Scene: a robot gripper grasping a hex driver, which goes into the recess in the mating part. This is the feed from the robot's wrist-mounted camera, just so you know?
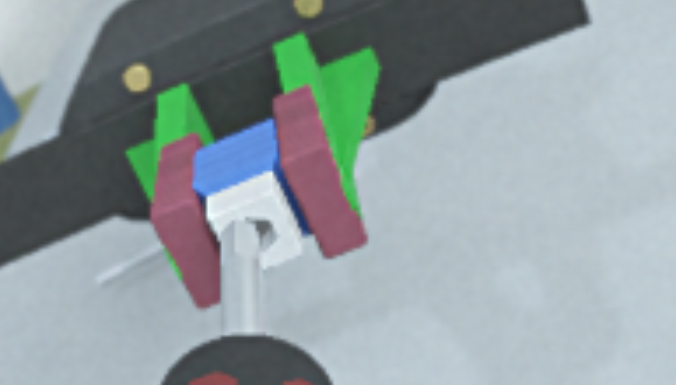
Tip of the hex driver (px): [240, 235]
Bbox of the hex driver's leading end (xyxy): [221, 218, 258, 251]
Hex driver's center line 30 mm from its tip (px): [244, 368]
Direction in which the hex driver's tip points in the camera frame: [0.00, -0.52, 0.85]
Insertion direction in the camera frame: [0.00, -0.52, 0.86]
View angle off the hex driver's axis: 26 degrees
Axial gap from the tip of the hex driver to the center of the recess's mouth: 8 mm
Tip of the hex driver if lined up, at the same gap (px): [258, 265]
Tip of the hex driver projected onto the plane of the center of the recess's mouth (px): [239, 208]
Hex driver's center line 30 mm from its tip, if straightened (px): [244, 366]
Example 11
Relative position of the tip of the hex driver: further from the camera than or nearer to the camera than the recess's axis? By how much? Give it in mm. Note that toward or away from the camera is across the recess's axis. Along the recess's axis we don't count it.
Nearer, 4 mm
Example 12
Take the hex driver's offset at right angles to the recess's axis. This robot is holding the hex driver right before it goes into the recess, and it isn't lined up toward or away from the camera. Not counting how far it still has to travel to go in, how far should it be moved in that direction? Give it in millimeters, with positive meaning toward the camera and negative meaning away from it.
-4 mm
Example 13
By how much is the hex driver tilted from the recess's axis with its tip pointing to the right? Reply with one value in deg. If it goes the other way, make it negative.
0
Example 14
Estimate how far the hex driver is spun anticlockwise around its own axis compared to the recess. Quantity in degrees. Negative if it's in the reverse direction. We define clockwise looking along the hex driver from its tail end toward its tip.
-8
